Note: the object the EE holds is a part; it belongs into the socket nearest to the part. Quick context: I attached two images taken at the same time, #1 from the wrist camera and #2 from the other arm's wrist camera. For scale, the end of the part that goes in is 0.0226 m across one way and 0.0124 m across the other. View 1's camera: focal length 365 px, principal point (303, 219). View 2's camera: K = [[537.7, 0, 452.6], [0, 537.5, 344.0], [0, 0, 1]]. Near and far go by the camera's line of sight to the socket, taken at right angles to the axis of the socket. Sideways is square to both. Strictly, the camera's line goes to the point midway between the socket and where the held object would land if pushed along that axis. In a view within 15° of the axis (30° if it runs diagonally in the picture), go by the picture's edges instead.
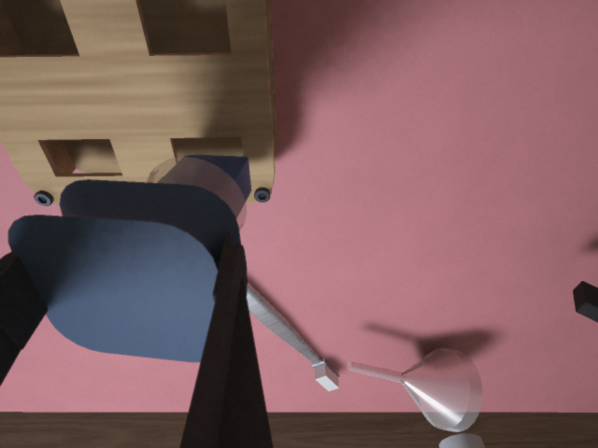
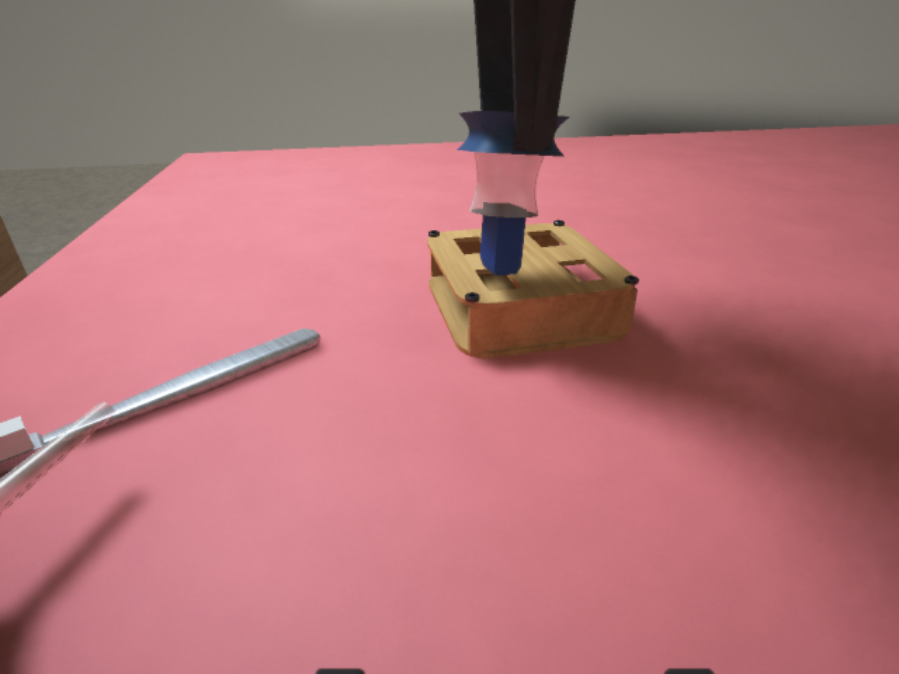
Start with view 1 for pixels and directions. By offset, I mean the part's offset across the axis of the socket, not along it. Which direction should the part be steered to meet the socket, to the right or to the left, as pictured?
It should be steered to the left.
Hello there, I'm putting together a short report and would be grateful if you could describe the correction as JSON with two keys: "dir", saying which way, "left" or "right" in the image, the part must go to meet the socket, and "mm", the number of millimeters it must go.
{"dir": "left", "mm": 6}
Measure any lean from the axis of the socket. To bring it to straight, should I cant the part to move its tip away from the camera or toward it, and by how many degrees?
Tip toward the camera, 2°
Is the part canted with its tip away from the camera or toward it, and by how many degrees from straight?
Tip away from the camera, 2°
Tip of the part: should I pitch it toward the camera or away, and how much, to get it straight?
Toward, 2°
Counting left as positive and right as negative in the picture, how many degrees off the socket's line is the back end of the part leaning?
10°
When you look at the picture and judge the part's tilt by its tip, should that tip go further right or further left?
The tip should go further left.
